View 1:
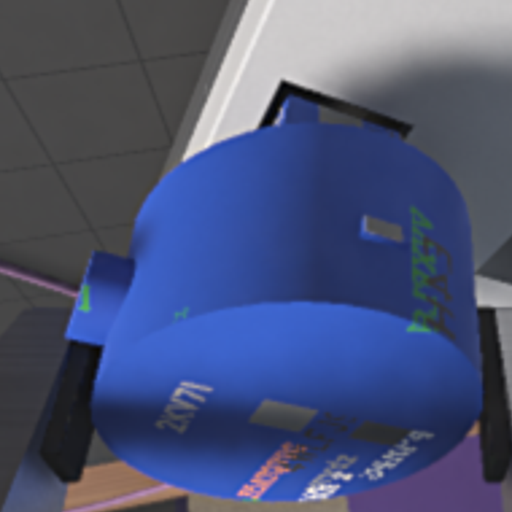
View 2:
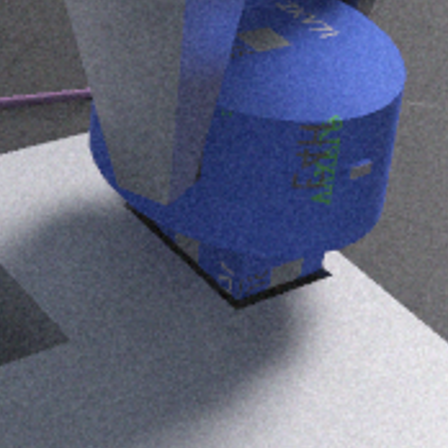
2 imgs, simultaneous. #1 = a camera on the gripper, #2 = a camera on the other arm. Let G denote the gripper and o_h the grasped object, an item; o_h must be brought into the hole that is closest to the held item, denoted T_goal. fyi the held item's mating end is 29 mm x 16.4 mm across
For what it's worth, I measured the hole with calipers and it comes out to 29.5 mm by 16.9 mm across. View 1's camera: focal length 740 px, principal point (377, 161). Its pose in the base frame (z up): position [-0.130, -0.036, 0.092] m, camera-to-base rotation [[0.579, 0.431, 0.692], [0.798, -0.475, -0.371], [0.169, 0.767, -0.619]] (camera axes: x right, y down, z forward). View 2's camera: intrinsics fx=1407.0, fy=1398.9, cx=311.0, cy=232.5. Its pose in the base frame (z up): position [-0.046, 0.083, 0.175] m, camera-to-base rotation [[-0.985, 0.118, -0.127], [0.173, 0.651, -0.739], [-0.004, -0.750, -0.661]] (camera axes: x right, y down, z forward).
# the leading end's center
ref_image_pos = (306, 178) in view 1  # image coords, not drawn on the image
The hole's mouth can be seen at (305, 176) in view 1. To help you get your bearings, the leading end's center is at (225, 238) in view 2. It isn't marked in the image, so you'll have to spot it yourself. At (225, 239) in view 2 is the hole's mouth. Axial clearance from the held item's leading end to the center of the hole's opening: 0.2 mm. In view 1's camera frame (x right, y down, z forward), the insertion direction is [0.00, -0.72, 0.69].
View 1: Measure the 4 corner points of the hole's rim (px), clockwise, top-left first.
(286, 86), (404, 128), (320, 248), (218, 219)

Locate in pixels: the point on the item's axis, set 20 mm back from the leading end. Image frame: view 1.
(295, 296)

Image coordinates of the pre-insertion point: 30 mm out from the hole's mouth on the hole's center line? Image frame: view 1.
(288, 368)

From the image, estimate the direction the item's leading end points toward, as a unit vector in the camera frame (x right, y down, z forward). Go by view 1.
[0.00, -0.72, 0.69]

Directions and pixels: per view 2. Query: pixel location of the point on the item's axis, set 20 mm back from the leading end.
(239, 131)

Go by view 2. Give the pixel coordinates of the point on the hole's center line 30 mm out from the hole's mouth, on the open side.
(248, 74)

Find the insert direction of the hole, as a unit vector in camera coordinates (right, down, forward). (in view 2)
[-0.14, 0.81, 0.56]

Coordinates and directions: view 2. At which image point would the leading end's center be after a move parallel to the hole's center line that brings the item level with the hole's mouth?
(225, 239)

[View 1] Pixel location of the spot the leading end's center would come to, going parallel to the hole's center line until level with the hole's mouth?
(306, 177)

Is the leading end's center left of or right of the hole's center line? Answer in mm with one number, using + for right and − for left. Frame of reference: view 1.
0.2

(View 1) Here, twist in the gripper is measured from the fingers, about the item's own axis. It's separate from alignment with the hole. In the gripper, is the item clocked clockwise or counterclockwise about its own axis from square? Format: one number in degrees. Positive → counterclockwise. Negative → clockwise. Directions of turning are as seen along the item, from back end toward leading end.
-26

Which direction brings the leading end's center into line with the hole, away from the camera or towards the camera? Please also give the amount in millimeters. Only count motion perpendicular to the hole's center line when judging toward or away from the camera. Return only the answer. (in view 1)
0.1 mm towards

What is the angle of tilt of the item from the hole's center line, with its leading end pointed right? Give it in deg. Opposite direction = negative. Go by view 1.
0

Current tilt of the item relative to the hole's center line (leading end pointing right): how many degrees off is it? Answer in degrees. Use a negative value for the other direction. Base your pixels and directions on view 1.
0
